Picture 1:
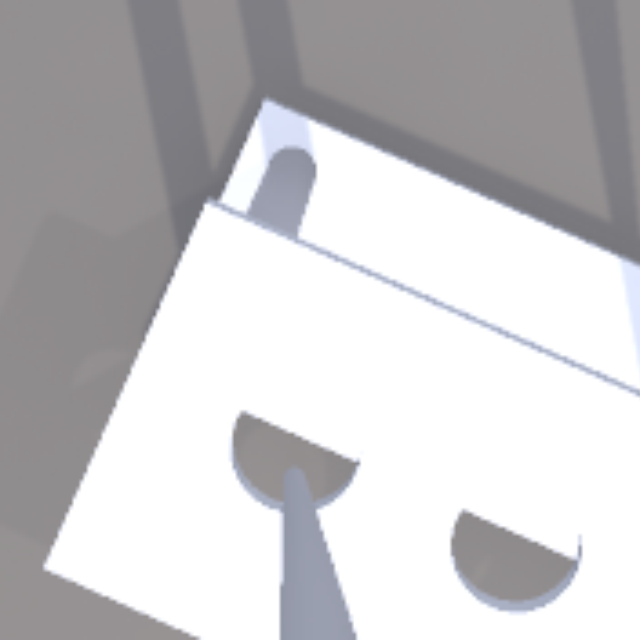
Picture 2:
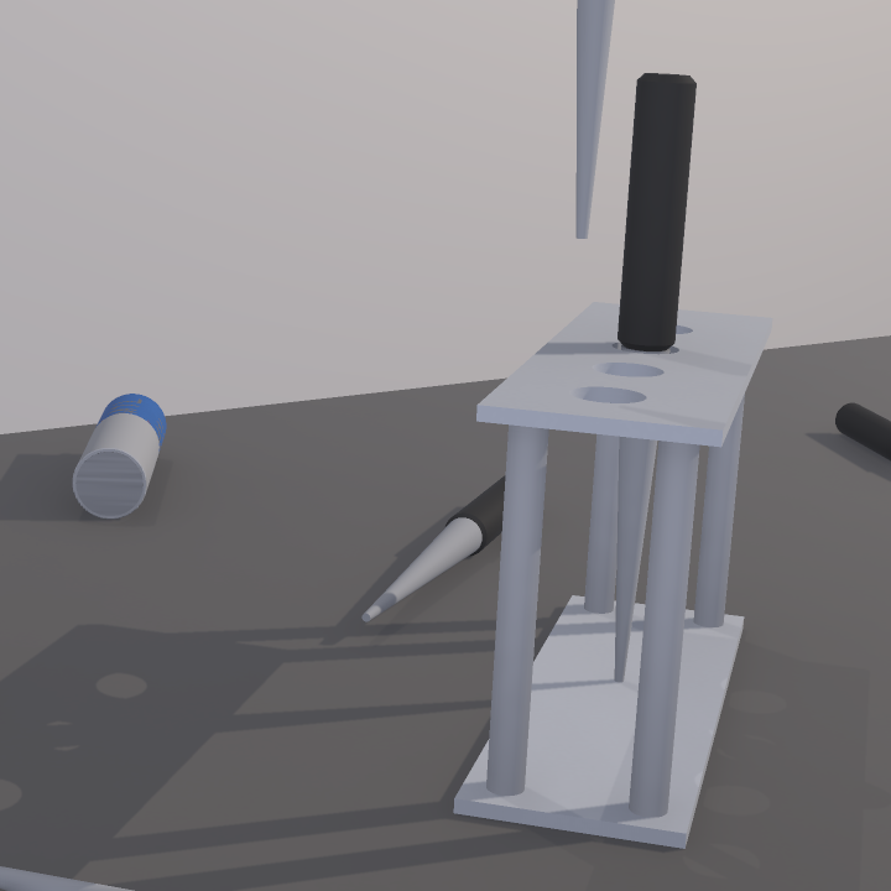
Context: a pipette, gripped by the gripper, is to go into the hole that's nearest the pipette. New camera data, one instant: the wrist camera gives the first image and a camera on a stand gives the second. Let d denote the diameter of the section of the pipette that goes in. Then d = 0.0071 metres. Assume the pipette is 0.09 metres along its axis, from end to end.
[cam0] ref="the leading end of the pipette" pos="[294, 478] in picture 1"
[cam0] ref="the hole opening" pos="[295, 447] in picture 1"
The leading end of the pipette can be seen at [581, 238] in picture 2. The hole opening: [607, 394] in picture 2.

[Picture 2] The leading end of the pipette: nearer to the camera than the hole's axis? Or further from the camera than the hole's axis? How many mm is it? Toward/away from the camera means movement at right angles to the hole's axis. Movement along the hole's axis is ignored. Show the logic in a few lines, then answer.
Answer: Picture 2: leading end at [581, 238], hole at [607, 394]
Picture 1: leading end at [294, 478], hole at [295, 447]
Let g be the gap along the axis, d the offset away from picture 2's camera, and s the offset to the right in picture 2
s ≈ -4.6 mm
In picture 2 it looks 19.1 mm out along the axis: 0.98 g + 0.2 d = 19.1
In picture 1 it looks 0.3 mm across the axis (right is positive): 1.0 d - 0.06 s = 0.3
Solving: g = 19.5 mm, d = 0.0 mm
=> 0.0 mm

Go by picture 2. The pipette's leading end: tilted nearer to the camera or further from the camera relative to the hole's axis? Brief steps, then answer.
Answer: If it were straight, the pipette would be seen about 83° from end-on
It's seen about 90° from end-on
Its back end leans 90 - 83 = 7° further from the camera, so its leading end points nearer to the camera
=> Nearer

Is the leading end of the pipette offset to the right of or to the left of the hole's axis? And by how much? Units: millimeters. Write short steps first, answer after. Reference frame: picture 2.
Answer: Leading end at [581, 238], hole at [607, 394]
Gap along the axis ≈ 19.5 mm
Pushed straight in, it lands at [571, 392]
Its miss has a component of 36.8 px to the left
Scale that way ≈ 7.93 px/mm
Offset = 36.8 / 7.93 = 4.6 mm
=> Left, 4.6 mm

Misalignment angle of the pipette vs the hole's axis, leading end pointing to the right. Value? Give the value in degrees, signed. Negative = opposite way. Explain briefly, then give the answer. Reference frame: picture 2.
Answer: Leading end at [581, 238]
20 mm back along its center line: [591, 75]
If it were straight, that would be at [593, 74]
The difference has a component of 2.0 px to the left
At about 8.2 px/mm, that's 2.0 / 8.2 = 0.2 mm
Its back end leans asin(0.2 / 20) = 1° that way, so its leading end points to the right
=> 1
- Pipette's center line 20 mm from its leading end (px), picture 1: [313, 614]
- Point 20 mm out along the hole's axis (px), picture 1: [274, 551]
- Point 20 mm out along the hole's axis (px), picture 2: [619, 237]
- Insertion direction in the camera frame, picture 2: [-0.05, 0.97, 0.23]
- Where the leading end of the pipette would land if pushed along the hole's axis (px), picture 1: [312, 387]

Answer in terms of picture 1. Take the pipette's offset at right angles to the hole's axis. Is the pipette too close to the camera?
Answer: Yes.

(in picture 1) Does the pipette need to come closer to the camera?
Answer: No.
